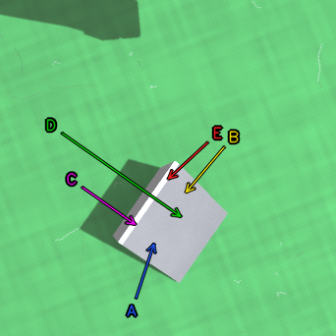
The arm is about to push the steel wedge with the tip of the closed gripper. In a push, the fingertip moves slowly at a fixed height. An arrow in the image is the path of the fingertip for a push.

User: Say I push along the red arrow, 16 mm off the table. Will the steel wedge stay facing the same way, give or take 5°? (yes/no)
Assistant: no
